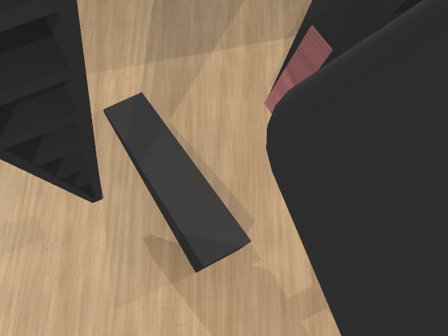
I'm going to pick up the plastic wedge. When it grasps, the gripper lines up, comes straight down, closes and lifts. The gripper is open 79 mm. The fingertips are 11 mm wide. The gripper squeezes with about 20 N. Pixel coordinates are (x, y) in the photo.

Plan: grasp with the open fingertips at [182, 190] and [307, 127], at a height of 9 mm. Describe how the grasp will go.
A finger hits the plastic wedge on the way in.
